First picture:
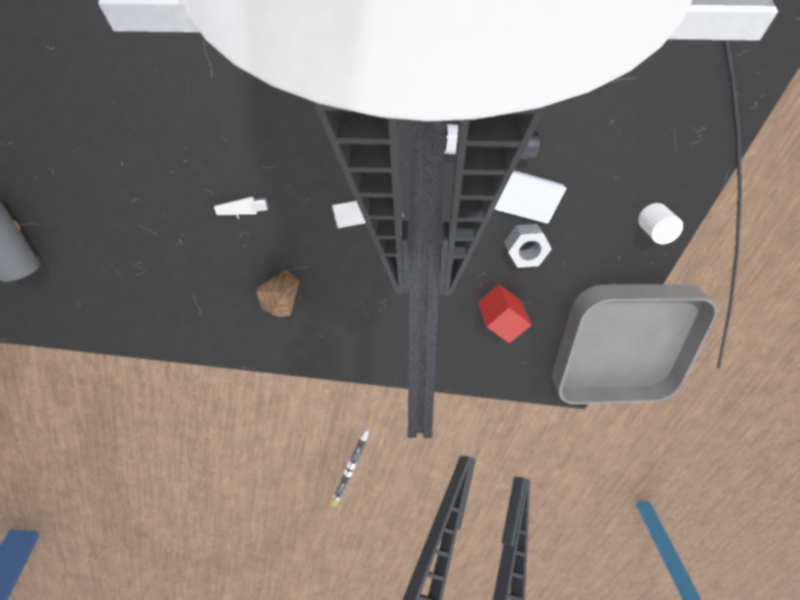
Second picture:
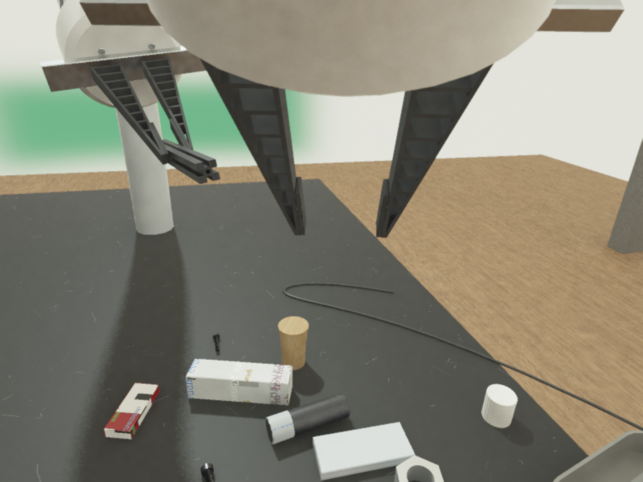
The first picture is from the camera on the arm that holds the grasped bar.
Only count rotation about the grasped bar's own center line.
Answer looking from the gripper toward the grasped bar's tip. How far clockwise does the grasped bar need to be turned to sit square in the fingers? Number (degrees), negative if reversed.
0
